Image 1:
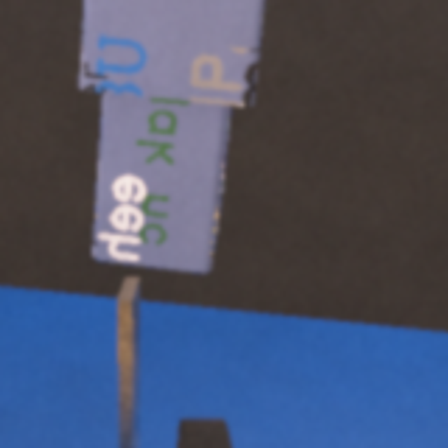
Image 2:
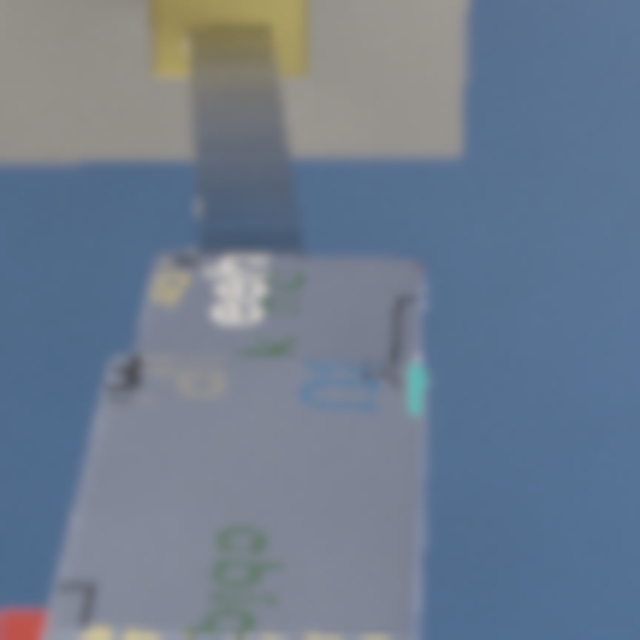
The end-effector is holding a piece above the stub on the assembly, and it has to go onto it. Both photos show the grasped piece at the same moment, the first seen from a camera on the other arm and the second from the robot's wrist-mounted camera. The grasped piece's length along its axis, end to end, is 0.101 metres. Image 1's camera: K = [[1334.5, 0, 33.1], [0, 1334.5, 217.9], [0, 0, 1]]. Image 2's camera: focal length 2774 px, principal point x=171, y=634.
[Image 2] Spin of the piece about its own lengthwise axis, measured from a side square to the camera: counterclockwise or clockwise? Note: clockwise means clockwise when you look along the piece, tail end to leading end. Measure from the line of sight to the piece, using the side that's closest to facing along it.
counterclockwise

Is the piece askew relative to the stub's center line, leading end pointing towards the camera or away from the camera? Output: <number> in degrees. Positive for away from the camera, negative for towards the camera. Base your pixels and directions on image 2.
-5

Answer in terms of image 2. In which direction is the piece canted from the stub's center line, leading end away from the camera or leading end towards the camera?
towards

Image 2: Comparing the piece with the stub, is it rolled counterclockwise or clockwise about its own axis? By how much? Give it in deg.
0°

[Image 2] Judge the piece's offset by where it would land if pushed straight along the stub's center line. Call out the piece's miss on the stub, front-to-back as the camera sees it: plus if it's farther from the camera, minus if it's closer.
+3.5 mm

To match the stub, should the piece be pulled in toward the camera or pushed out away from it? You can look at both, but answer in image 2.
Pulled in
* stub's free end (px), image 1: x=128, y=288
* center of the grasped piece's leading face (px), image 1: x=159, y=231
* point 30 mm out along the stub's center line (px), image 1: x=127, y=29
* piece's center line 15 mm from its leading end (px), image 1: x=170, y=109
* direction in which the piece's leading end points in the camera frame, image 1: [-0.04, 0.90, 0.43]
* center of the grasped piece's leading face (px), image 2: x=288, y=336
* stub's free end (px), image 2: x=252, y=261
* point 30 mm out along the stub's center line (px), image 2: x=269, y=436
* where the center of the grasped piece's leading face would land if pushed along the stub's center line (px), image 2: x=283, y=302
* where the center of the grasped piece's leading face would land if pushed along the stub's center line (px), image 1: x=158, y=282

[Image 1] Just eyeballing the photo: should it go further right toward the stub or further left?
It should go further left.
